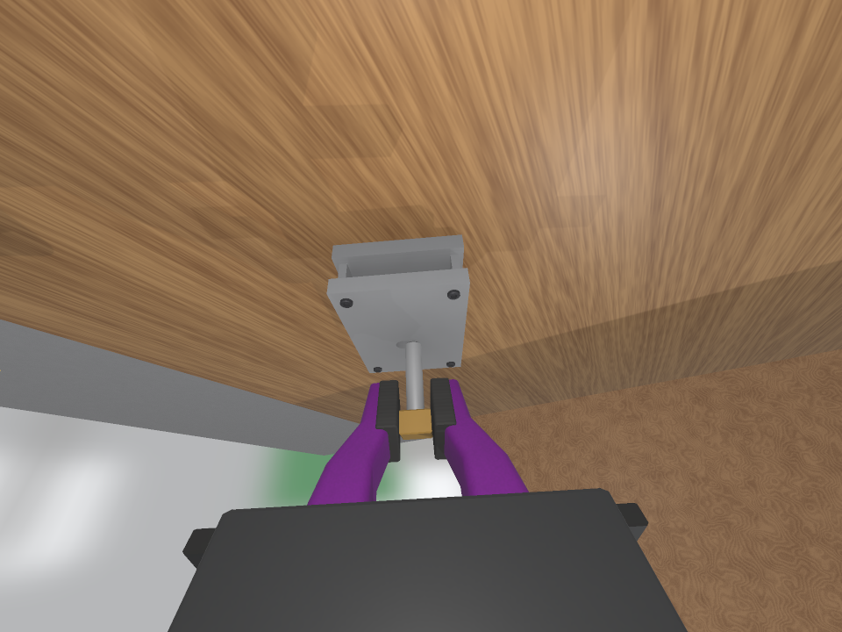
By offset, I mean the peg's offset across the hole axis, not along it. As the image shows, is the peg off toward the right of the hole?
Yes

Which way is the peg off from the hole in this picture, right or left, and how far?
Right, 3.8 mm

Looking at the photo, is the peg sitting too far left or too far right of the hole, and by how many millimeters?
Too far right, 3.8 mm
